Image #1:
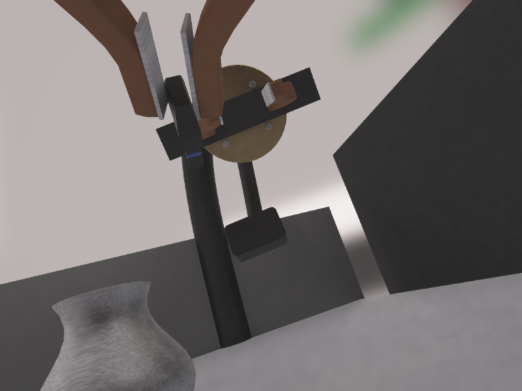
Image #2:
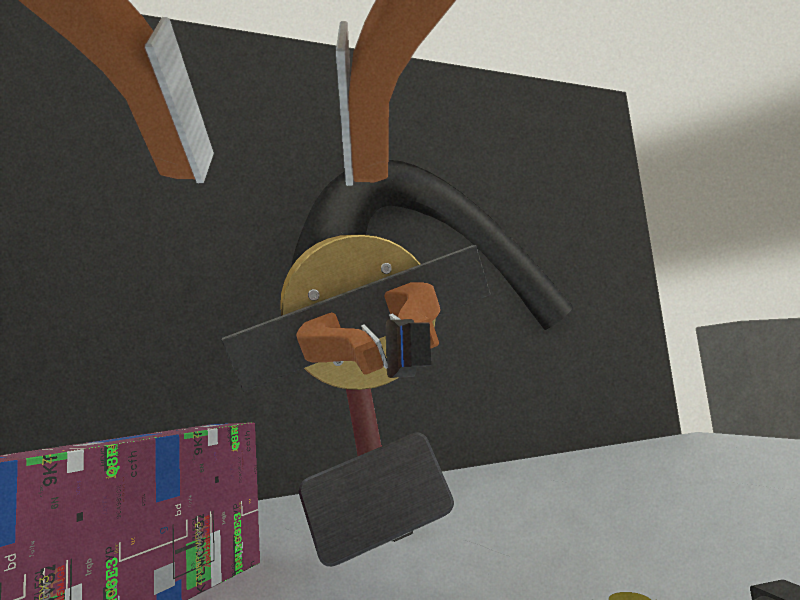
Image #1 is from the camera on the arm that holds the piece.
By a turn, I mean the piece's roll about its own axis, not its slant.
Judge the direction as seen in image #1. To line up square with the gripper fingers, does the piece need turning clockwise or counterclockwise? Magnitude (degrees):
20° clockwise
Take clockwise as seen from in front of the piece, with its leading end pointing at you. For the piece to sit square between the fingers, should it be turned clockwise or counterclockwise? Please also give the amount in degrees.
20° counterclockwise
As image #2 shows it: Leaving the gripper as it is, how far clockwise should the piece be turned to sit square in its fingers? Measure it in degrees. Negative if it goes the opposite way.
-20
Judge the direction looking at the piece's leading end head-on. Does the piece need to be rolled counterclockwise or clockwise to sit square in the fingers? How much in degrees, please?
20° counterclockwise
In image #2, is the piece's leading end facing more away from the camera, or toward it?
toward
